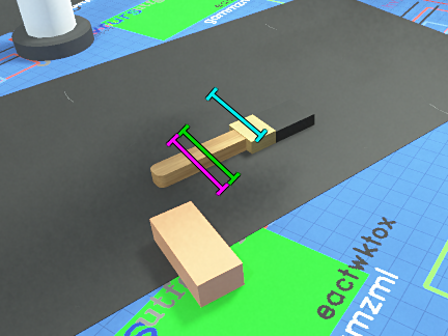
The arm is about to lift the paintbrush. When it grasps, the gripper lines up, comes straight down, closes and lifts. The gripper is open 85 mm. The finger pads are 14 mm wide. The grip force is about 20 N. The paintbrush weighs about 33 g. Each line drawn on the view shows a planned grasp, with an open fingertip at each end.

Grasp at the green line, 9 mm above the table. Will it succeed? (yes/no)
yes
